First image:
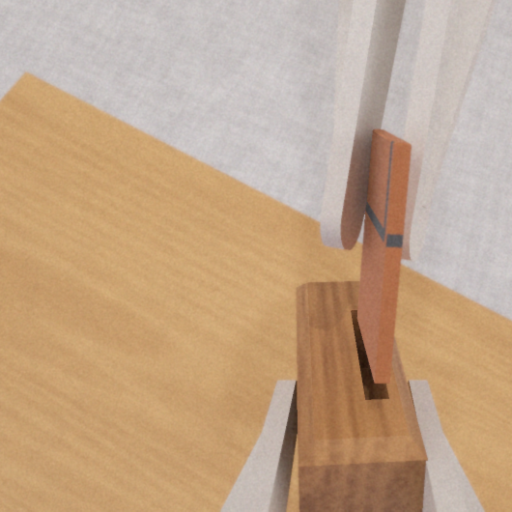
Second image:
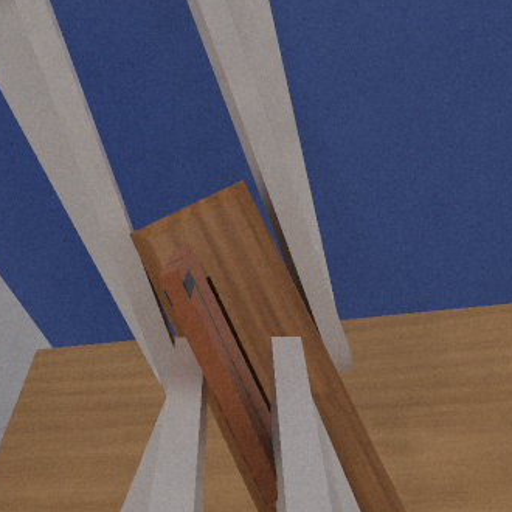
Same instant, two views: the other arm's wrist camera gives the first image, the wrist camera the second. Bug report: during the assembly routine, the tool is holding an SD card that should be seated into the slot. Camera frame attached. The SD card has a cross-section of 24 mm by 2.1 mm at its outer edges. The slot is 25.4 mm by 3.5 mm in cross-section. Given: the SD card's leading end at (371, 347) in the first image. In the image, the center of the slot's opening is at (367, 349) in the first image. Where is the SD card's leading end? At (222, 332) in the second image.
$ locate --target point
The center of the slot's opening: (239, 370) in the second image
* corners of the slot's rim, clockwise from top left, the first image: (350, 310), (369, 309), (389, 398), (365, 399)
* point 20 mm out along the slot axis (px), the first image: (371, 237)
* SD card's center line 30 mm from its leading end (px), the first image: (387, 149)
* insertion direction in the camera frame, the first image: [-0.02, 0.90, 0.44]
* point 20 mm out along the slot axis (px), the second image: (239, 372)
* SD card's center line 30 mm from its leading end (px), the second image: (221, 382)
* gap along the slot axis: 4 mm
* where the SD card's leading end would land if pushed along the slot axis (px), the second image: (222, 332)
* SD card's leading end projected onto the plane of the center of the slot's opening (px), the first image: (370, 368)

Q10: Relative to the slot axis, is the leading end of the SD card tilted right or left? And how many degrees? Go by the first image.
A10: left, 3°

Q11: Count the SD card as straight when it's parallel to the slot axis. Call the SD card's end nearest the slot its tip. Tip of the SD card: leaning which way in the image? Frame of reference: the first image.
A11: Left

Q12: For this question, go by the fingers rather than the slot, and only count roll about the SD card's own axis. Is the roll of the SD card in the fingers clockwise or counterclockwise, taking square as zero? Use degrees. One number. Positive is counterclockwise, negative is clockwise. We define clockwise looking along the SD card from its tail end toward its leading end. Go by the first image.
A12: +25

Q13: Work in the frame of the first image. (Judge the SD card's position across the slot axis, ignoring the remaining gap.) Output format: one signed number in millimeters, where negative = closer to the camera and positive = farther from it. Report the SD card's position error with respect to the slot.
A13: -5

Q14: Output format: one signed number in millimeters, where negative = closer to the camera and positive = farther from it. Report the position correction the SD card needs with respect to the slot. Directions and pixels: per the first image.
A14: 5

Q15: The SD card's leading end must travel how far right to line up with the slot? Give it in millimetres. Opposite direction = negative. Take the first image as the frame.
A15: -1

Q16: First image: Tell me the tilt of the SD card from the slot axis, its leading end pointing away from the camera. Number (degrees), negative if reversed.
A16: -10

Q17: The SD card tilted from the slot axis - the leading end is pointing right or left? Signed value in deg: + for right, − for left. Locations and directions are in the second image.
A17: -1
